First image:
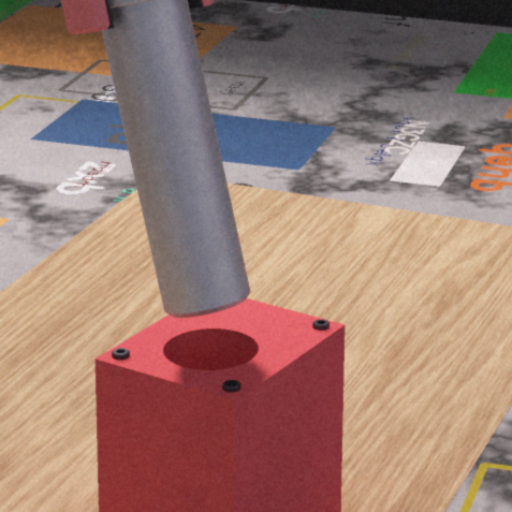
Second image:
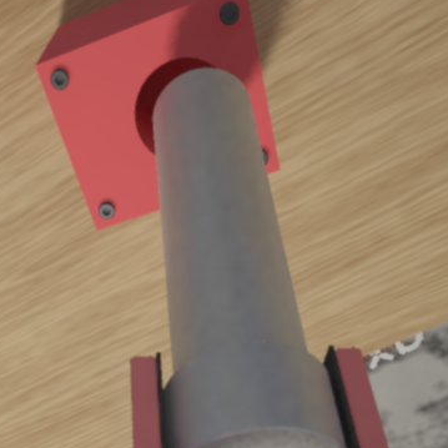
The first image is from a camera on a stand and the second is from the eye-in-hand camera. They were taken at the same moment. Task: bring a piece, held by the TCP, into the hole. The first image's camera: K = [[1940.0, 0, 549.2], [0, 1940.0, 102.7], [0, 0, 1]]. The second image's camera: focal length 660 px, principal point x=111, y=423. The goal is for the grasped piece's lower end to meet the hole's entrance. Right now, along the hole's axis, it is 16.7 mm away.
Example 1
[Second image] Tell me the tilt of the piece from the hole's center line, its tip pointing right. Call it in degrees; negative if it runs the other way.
-2
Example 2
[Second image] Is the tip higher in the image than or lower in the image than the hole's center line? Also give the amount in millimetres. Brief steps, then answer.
Tip at x=201, y=113, hole at x=183, y=112
Gap along the axis ≈ 16.7 mm
Pushed straight in, it lands at x=196, y=98
Its miss has a component of 14.1 px up in the image
Scale that way ≈ 3.7 px/mm
Offset = 14.1 / 3.7 = 3.8 mm
Final answer: Higher, 3.8 mm
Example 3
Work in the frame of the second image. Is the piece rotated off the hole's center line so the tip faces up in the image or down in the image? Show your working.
Tip at x=201, y=113
50 mm back along its center line: x=220, y=236
If it were straight, that would be at x=220, y=172
The difference has a component of 69.1 px down in the image
At about 4.5 px/mm, that's 69.1 / 4.5 = 15.4 mm
Its back end leans asin(15.4 / 50) = 18° that way, so its tip points up in the image
Final answer: Up
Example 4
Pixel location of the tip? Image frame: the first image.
x=208, y=306
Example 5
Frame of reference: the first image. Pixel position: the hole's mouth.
x=211, y=348
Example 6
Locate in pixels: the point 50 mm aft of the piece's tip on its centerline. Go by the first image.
x=173, y=146
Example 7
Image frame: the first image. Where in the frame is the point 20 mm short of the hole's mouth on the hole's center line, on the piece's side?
x=210, y=289
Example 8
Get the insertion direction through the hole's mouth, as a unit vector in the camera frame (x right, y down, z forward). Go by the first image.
[-0.05, 0.95, 0.32]
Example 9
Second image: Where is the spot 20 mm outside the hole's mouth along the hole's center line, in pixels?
x=188, y=131
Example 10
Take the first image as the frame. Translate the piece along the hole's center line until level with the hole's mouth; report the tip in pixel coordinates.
x=209, y=356
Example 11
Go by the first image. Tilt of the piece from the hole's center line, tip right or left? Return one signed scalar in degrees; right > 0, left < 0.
12
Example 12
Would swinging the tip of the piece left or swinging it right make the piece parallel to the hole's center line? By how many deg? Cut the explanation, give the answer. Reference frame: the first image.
Left, 12 degrees
